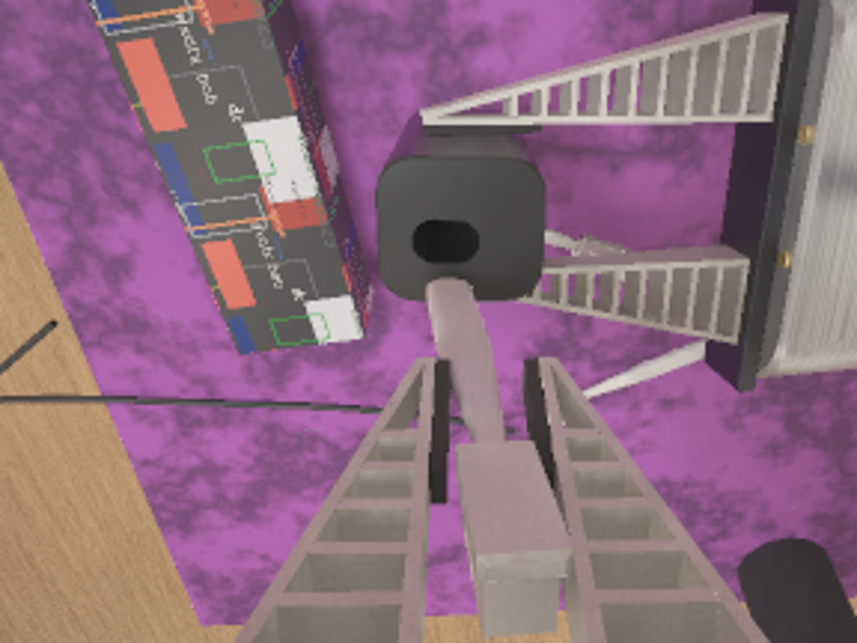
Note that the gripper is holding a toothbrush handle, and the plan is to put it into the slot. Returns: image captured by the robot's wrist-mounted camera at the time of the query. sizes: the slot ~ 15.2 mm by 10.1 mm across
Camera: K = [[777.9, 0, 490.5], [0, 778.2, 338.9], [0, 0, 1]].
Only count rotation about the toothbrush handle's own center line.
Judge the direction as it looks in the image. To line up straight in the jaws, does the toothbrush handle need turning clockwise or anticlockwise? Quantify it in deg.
0°
